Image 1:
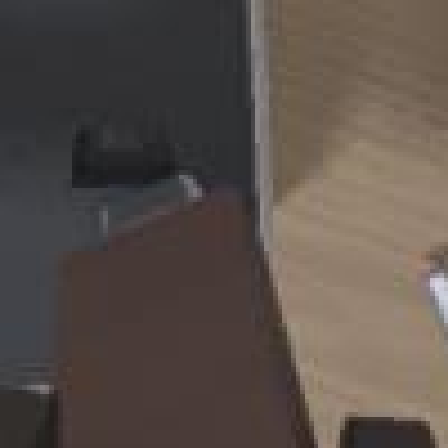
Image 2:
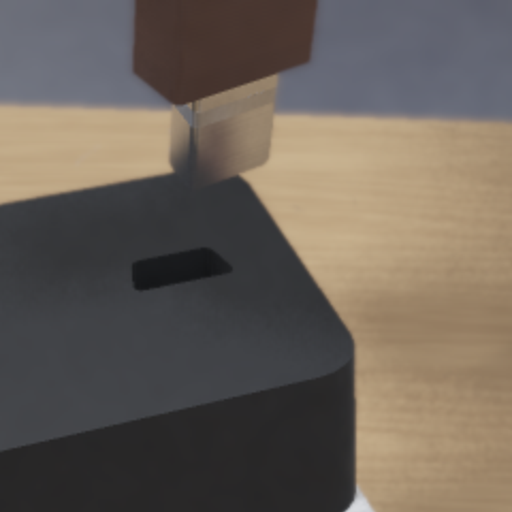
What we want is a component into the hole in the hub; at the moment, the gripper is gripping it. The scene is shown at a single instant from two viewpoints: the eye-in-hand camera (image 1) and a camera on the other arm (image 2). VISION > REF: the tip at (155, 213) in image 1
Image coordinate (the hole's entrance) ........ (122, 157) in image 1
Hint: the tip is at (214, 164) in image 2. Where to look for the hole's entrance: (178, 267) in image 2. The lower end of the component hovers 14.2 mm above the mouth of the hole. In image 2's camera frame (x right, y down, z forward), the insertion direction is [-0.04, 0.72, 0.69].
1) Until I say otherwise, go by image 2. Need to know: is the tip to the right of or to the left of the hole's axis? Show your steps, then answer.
Tip at (214, 164), hole at (178, 267)
Gap along the axis ≈ 14.2 mm
Pushed straight in, it lands at (223, 274)
Its miss has a component of 44.2 px to the right
Scale that way ≈ 8.65 px/mm
Offset = 44.2 / 8.65 = 5.1 mm
=> Right
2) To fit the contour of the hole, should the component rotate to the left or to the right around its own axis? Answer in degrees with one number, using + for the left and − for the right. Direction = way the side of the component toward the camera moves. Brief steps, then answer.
Across its tip, its midline runs from (176, 178) to (252, 151)
Matched to the hole, that would run from (168, 168) to (260, 160)
So it's rolled about 21° to the right
=> 21
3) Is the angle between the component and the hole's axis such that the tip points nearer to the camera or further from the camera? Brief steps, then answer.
If it were straight, the component would be seen about 61° from end-on
It's seen about 56° from end-on
Its tail end leans 61 - 56 = 5° nearer to the camera, so its tip points further from the camera
=> Further
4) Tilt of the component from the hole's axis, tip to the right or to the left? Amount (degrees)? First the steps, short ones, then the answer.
Tip at (214, 164)
10 mm back along its center line: (221, 84)
If it were straight, that would be at (208, 79)
The difference has a component of 12.5 px to the right
At about 9.51 px/mm, that's 12.5 / 9.51 = 1.3 mm
Its tail end leans asin(1.3 / 10) = 7° that way, so its tip points to the left
=> Left, 7°
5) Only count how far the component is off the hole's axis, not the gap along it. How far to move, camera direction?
1.9 mm away from the camera.
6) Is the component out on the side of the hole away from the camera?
No
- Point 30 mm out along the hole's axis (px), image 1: (91, 221)
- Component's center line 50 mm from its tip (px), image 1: (180, 443)
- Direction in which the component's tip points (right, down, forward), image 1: [-0.07, -0.44, 0.90]
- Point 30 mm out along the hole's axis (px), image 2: (154, 20)
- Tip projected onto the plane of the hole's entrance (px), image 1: (165, 184)
